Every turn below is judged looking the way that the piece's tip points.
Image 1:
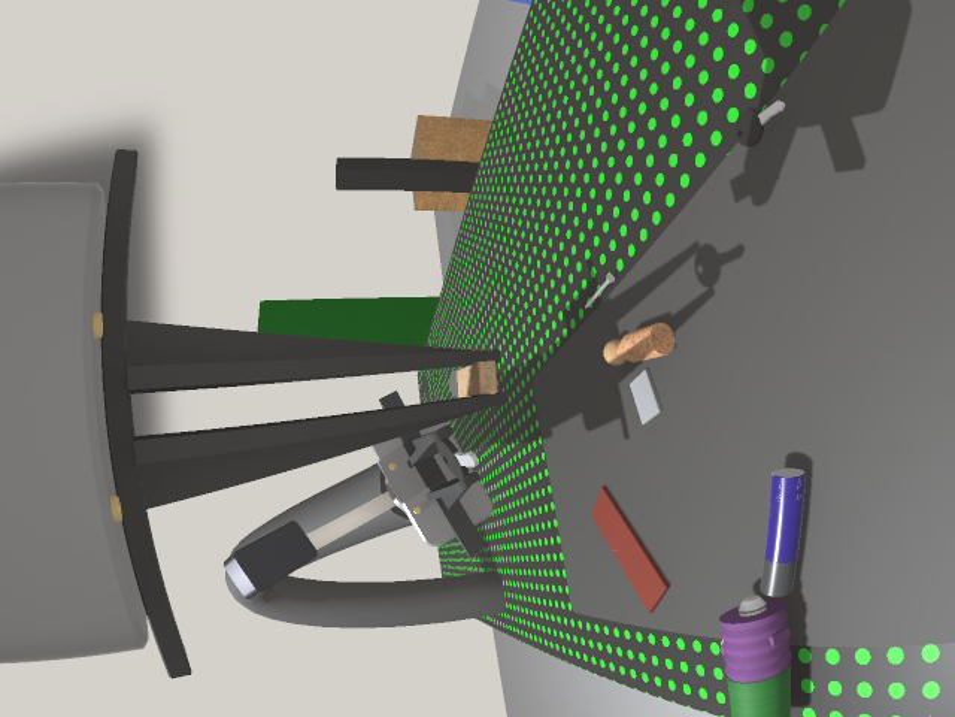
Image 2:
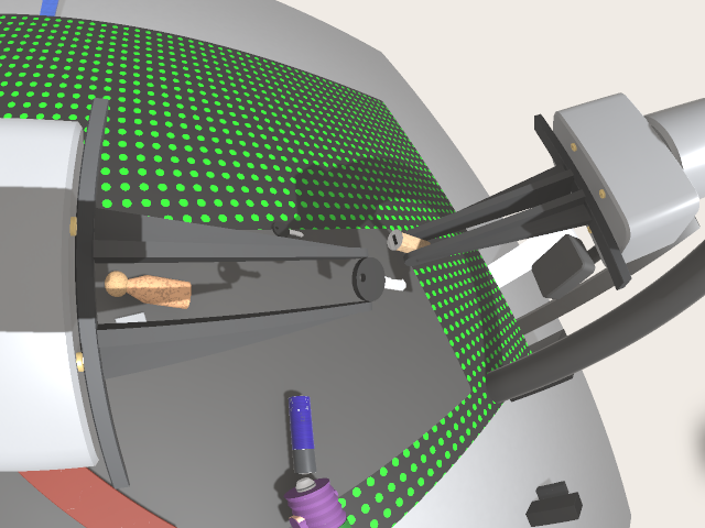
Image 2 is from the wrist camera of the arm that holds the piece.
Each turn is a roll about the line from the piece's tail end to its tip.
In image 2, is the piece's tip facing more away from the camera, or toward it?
Away
